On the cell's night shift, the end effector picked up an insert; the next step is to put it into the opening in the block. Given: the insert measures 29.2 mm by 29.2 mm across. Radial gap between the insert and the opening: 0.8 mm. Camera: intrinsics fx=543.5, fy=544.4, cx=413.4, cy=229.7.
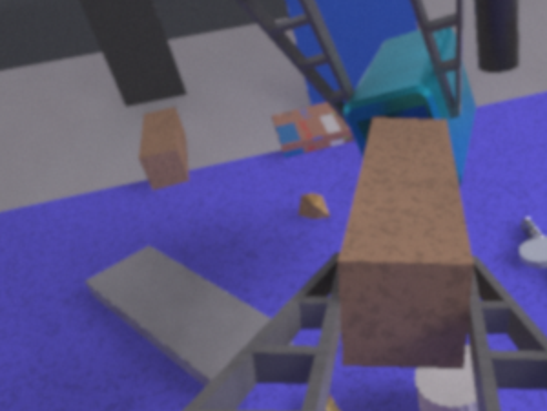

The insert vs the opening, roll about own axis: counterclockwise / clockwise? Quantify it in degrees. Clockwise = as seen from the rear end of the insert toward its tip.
Clockwise, 20 degrees

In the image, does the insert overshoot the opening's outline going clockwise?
Yes.

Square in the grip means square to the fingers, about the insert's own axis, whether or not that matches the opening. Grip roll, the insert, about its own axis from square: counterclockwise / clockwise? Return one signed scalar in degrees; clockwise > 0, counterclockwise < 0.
0

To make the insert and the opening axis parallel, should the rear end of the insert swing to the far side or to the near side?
Far side

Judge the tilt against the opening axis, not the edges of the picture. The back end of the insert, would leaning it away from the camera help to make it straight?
Yes

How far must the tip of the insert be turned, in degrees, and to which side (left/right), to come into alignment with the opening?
6 degrees, right

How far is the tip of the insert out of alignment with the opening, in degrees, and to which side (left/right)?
6 degrees, left

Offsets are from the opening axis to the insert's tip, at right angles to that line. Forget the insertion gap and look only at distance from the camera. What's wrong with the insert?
Too close to the camera.

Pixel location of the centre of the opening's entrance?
(402, 145)

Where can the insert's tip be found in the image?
(409, 153)

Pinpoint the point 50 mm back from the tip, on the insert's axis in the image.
(407, 204)

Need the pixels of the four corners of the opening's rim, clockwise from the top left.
(356, 121), (424, 104), (447, 168), (382, 181)

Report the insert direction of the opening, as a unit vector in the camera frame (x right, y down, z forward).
[0.17, -0.62, 0.76]

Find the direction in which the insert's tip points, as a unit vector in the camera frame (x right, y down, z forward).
[0.00, -0.46, 0.89]

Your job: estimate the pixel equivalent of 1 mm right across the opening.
2.3
